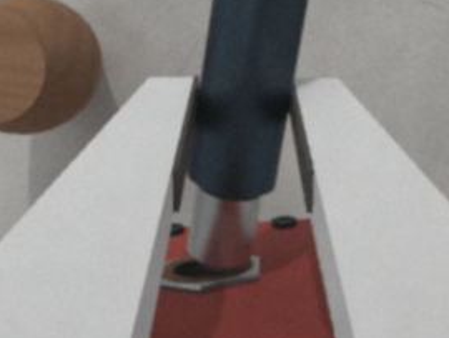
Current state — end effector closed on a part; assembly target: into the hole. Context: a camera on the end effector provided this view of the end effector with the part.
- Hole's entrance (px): (205, 267)
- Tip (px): (217, 259)
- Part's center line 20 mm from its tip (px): (237, 141)
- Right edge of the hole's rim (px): (238, 264)
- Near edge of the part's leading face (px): (217, 271)
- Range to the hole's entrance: 13.4 cm
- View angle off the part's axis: 62.3 degrees
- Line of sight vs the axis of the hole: 74.0 degrees
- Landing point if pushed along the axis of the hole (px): (219, 274)
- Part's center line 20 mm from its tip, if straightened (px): (208, 134)
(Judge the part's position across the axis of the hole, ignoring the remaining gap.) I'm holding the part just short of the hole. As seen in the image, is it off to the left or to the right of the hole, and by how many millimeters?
To the right, 2.0 mm
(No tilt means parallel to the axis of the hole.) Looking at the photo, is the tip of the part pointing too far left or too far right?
It's pointing too far left.
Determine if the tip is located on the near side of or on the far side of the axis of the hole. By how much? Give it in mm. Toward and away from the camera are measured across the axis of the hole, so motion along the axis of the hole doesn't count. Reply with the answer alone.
4.4 mm to the near side
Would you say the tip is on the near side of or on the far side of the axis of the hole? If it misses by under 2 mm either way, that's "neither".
Near side
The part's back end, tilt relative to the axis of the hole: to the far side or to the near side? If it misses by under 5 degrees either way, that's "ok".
Near side
